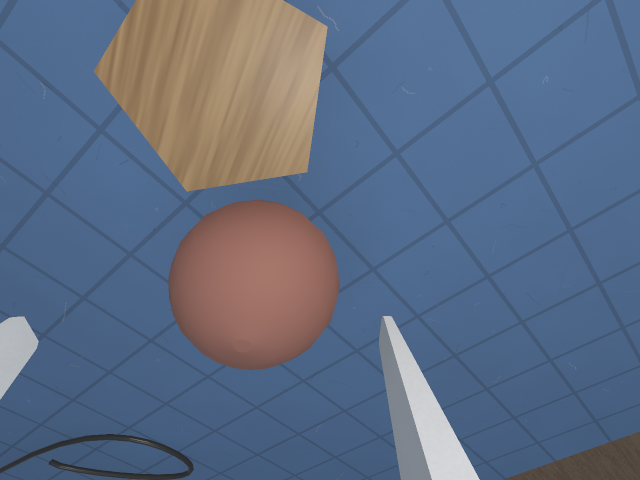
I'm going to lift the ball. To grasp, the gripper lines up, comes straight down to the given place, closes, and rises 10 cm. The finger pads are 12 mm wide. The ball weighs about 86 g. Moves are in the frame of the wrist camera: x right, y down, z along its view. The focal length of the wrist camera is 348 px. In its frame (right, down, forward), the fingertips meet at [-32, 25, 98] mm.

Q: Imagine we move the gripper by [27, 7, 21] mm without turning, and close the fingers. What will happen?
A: It slips out of the fingers as they lift.
